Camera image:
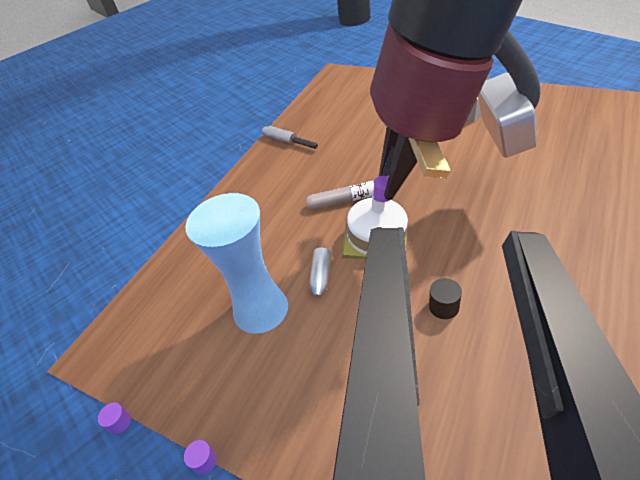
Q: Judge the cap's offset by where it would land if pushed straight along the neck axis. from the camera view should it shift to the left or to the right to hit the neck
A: to the left

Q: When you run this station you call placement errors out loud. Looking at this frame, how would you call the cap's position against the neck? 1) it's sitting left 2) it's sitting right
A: 2
